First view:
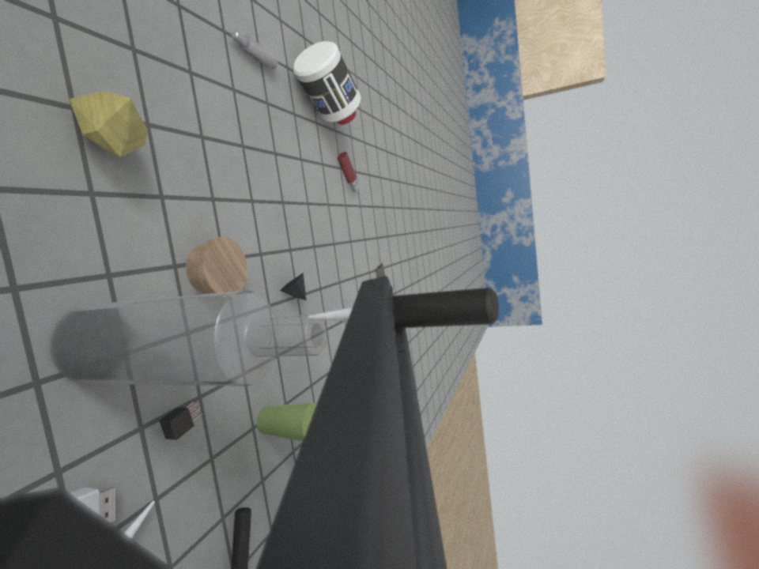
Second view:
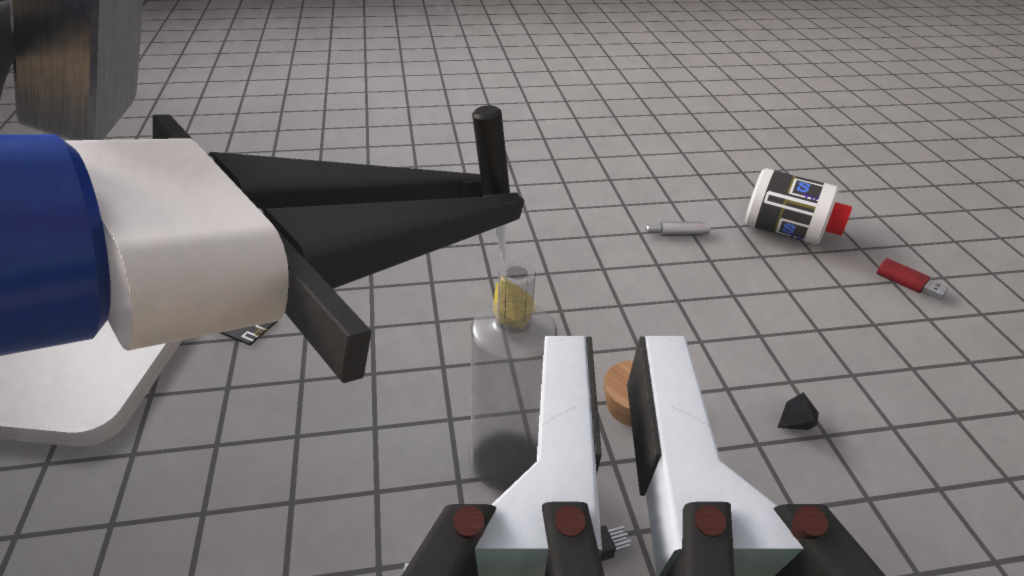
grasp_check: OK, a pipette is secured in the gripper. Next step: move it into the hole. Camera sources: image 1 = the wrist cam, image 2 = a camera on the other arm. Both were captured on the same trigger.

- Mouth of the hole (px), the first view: x=317, y=335
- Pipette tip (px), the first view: x=309, y=317
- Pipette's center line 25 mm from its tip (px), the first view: x=371, y=313
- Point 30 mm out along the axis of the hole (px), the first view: x=396, y=331
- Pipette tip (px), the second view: x=504, y=261
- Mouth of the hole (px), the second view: x=517, y=272
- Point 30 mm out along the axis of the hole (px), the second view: x=520, y=206
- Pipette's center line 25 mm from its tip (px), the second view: x=498, y=208
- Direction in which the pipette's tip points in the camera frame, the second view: [0.09, 0.78, 0.62]
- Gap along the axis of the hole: 0.2 mm
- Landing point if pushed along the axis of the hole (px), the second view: x=504, y=262
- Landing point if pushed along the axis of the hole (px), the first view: x=308, y=317

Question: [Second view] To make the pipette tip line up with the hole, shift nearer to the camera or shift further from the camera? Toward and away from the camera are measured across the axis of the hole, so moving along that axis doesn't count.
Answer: Nearer

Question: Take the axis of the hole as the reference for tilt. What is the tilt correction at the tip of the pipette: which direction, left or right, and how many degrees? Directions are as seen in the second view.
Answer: Left, 7°

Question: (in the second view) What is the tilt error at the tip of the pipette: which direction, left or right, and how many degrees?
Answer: Right, 7°

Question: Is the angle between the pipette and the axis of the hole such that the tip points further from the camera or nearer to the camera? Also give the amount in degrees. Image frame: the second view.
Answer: 0 degrees
